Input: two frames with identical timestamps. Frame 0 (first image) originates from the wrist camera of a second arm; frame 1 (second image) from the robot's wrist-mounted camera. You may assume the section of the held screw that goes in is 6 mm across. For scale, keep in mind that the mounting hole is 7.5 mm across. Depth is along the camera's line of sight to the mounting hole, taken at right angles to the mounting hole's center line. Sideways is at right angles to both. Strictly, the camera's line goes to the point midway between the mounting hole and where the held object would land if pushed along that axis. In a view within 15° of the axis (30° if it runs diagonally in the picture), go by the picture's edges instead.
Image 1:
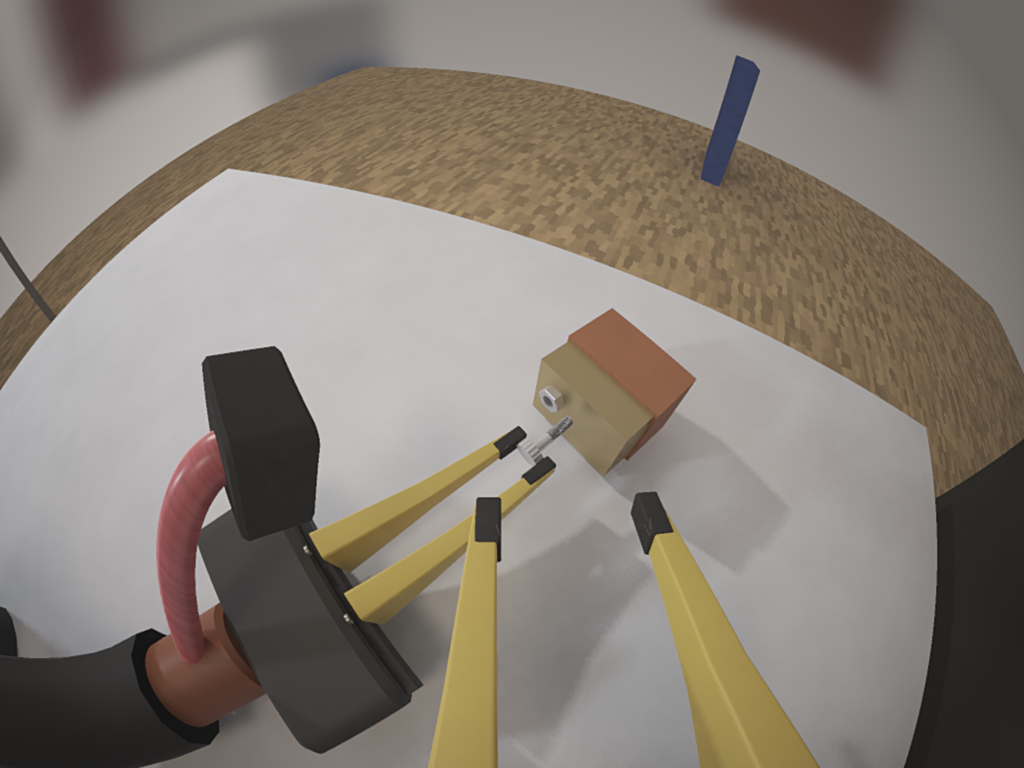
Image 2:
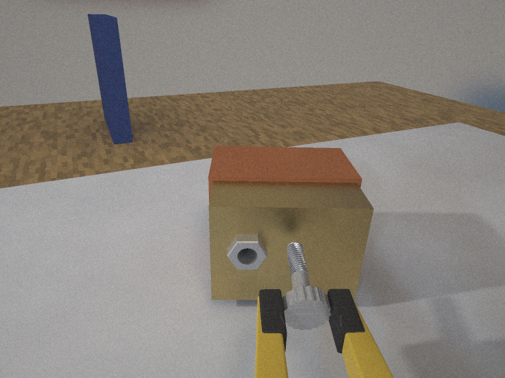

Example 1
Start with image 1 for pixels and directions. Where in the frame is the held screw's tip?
[569, 420]
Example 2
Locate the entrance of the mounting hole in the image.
[547, 401]
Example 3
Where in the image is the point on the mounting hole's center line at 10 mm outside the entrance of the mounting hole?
[533, 411]
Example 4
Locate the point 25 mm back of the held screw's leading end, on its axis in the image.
[532, 451]
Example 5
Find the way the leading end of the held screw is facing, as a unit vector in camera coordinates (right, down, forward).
[0.76, -0.57, 0.30]
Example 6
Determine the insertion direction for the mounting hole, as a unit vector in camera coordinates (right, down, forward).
[0.77, -0.50, 0.40]
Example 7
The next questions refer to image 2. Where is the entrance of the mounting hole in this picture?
[247, 256]
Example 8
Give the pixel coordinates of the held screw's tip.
[294, 247]
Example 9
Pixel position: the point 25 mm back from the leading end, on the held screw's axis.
[305, 304]
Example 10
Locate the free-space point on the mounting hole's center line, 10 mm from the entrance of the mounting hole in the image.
[247, 274]
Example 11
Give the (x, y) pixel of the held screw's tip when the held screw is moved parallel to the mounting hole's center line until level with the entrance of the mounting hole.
[294, 245]
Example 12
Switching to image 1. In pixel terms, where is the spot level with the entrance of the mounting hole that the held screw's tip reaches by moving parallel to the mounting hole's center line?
[571, 418]
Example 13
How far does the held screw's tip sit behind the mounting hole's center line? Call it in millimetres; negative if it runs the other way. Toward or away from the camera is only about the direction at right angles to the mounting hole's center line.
-11
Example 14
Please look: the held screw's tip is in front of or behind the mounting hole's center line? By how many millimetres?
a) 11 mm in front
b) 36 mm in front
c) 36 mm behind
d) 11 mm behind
a
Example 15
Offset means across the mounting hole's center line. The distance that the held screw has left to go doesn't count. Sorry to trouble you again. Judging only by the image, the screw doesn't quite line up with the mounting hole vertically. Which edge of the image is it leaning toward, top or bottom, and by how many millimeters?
Bottom, 14 mm
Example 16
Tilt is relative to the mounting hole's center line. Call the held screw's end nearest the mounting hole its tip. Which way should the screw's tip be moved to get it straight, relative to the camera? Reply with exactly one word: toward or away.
away
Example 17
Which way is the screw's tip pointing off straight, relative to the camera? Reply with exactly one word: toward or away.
toward
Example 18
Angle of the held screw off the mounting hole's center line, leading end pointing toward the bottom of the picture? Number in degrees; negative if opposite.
-2
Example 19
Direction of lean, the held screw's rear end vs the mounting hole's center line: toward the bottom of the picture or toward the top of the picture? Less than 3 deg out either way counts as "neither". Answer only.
neither
